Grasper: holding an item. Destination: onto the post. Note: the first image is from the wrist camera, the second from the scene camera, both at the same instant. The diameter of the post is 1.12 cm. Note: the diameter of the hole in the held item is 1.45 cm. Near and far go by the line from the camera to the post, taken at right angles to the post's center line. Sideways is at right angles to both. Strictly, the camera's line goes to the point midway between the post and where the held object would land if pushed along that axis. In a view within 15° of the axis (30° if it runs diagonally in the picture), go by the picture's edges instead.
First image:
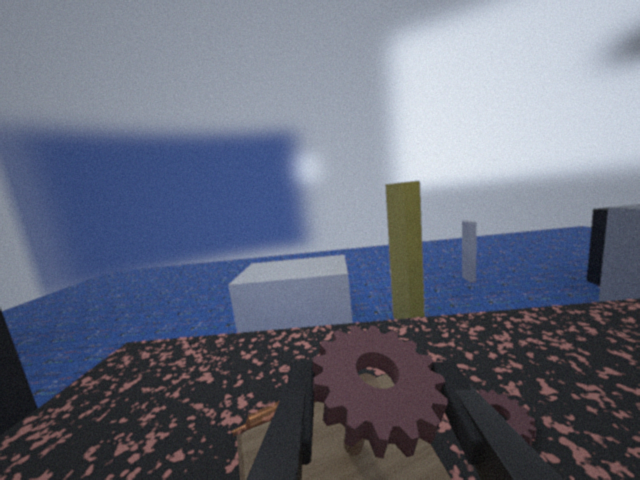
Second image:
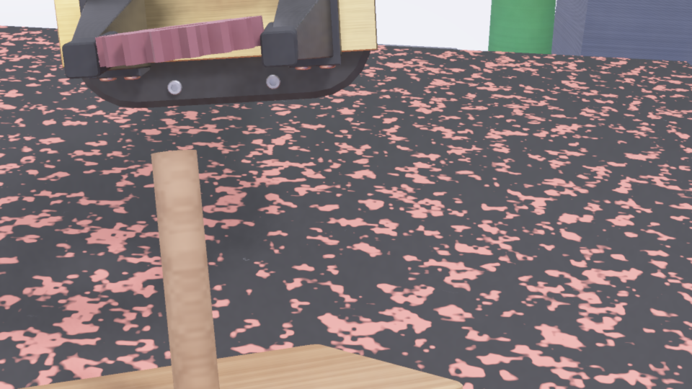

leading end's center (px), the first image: [374, 385]
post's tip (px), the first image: [367, 385]
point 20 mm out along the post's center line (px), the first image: [374, 359]
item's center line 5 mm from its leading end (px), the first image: [376, 374]
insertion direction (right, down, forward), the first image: [-0.05, 0.85, 0.53]
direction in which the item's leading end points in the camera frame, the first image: [-0.07, 0.94, 0.34]
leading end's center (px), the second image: [184, 54]
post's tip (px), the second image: [173, 152]
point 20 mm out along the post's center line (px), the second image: [166, 72]
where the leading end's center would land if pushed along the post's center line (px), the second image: [193, 153]
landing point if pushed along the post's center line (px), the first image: [364, 419]

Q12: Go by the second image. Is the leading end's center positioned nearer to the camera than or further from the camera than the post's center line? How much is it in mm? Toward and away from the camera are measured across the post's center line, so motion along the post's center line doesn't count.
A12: further, 12 mm

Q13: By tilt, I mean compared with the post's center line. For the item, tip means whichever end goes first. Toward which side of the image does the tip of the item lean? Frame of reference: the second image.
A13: Right

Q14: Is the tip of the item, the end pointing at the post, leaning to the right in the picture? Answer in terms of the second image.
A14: Yes

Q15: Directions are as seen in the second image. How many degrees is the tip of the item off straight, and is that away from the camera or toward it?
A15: 12°, away from the camera

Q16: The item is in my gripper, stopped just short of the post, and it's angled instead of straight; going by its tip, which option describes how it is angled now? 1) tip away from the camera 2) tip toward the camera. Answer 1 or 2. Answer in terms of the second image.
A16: 1

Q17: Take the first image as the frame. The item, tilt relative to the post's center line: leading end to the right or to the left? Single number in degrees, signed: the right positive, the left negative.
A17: 3
